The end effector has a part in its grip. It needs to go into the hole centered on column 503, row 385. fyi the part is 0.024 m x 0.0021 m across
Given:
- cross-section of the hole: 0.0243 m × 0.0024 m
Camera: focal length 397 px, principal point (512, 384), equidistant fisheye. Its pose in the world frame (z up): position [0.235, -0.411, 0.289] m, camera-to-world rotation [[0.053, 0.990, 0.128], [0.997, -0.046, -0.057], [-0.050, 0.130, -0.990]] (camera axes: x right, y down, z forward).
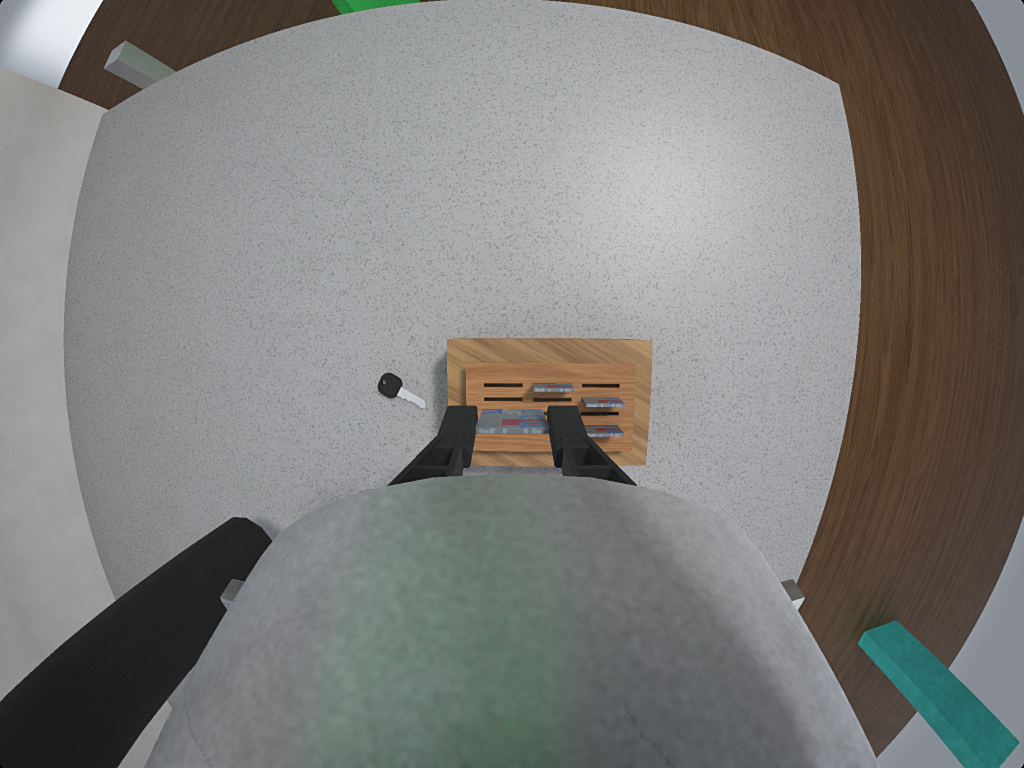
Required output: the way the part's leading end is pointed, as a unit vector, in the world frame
[0.00, -0.05, -1.00]

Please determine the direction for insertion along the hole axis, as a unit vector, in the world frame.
[0.00, 0.00, -1.00]

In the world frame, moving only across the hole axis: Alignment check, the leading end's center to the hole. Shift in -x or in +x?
+x

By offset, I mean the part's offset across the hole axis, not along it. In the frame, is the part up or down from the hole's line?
It's up from the line in the frame.

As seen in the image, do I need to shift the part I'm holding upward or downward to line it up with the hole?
downward

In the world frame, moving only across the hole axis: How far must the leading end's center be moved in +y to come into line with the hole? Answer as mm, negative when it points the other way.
-10

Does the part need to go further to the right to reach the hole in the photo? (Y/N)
N

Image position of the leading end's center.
(512, 411)

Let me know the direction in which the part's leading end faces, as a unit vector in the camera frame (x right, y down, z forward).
[0.00, -0.13, 0.99]

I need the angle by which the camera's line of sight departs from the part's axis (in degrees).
11.4

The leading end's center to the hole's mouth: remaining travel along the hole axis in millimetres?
Can't tell exactly from nearly end-on: probably 77 to 103 mm. A look from the side would settle it.

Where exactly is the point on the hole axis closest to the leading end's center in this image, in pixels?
(487, 415)

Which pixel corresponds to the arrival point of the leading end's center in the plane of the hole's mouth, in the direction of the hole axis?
(519, 382)

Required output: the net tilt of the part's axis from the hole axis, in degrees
2.8
